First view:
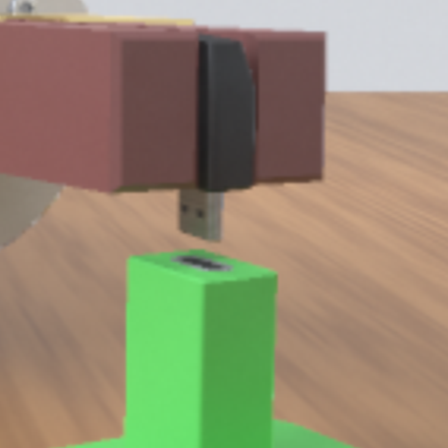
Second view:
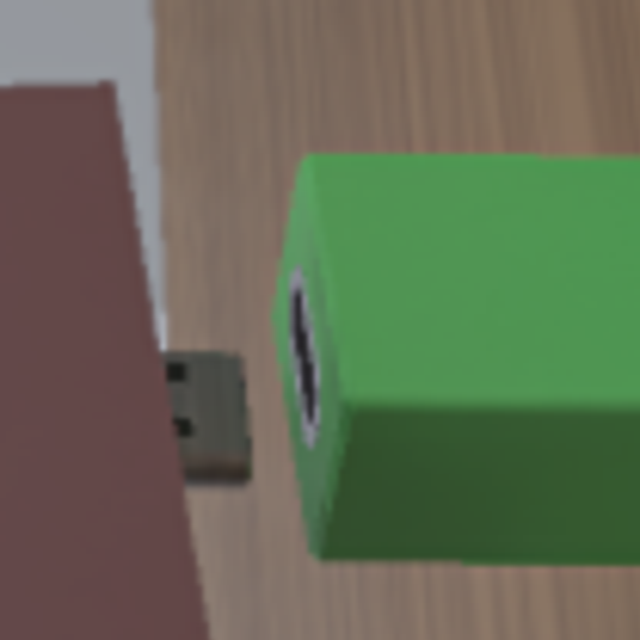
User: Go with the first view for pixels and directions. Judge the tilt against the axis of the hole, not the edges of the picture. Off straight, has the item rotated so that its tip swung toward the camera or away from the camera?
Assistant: Away from the camera

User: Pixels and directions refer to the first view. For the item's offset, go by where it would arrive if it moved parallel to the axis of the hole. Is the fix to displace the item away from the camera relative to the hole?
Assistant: No
